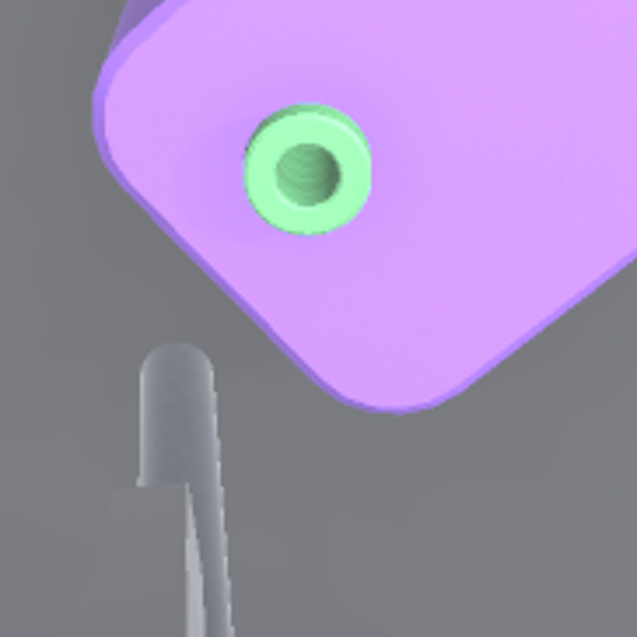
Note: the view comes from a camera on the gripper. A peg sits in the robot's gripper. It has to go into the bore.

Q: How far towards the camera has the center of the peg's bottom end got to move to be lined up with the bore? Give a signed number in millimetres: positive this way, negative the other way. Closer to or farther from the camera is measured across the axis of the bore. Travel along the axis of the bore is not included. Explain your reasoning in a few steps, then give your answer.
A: Tip at [176, 375], bore at [306, 177]
Gap along the axis ≈ 39.3 mm
Pushed straight in, it lands at [208, 192]
Its miss has a component of 25.0 px further from the camera
Scale that way ≈ 10.34 px/mm
Offset = 25.0 / 10.34 = 2.4 mm
=> 2.4
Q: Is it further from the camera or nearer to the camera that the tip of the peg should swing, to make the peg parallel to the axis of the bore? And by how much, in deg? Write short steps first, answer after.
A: Tip at [176, 375]
10 mm back along its center line: [178, 429]
If it were straight, that would be at [166, 437]
The difference has a component of 8.4 px nearer to the camera
At about 12.81 px/mm, that's 8.4 / 12.81 = 0.7 mm
Its rear end leans asin(0.7 / 10) = 4° that way, so its tip points further from the camera
=> nearer, 4°
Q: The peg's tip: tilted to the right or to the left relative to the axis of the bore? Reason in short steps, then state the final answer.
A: Tip at [176, 375]
10 mm back along its center line: [178, 429]
If it were straight, that would be at [166, 437]
The difference has a component of 11.3 px to the right
At about 14.41 px/mm, that's 11.3 / 14.41 = 0.8 mm
Its rear end leans asin(0.8 / 10) = 5° that way, so its tip points to the left
=> left
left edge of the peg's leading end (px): [140, 372]
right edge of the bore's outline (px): [339, 180]
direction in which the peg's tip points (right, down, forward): [-0.01, -0.39, 0.92]
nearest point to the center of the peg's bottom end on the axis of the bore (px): [299, 358]
